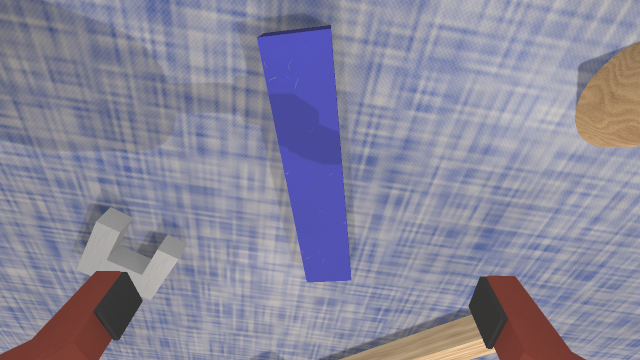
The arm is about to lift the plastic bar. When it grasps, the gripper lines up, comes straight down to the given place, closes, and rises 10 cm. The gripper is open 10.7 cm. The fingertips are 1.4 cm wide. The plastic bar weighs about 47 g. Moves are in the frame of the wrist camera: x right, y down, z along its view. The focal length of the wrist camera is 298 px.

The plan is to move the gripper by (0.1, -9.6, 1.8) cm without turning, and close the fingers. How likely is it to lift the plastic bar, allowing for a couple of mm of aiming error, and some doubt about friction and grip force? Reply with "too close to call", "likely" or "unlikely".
too close to call

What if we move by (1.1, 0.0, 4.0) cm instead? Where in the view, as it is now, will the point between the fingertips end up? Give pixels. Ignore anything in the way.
(330, 256)

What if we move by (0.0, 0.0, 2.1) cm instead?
(304, 268)

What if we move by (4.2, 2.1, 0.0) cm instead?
(432, 355)

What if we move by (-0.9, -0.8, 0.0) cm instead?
(271, 263)

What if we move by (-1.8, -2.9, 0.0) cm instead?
(243, 196)

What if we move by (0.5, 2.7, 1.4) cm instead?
(316, 349)

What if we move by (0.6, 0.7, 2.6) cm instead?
(320, 281)

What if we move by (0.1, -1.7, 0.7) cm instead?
(306, 230)
